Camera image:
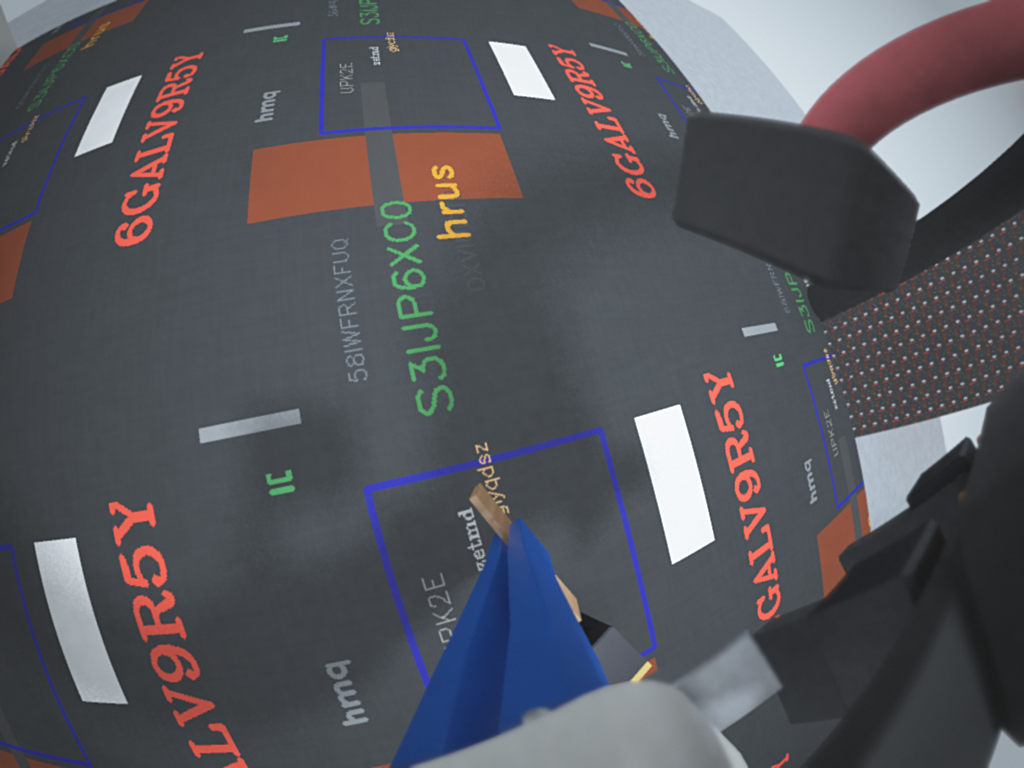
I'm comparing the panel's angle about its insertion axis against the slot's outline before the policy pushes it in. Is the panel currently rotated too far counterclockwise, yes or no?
No.

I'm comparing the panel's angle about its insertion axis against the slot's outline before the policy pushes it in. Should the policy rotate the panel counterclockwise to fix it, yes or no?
Yes.

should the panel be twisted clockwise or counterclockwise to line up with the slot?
counterclockwise

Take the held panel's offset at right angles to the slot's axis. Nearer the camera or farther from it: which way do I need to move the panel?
Farther from it.

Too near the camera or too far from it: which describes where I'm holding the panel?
Too near the camera.

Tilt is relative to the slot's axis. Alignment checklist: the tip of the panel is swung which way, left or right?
left

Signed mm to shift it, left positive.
4.1 mm

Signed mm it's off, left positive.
-4.1 mm

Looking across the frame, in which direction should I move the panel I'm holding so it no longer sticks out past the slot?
To the left.
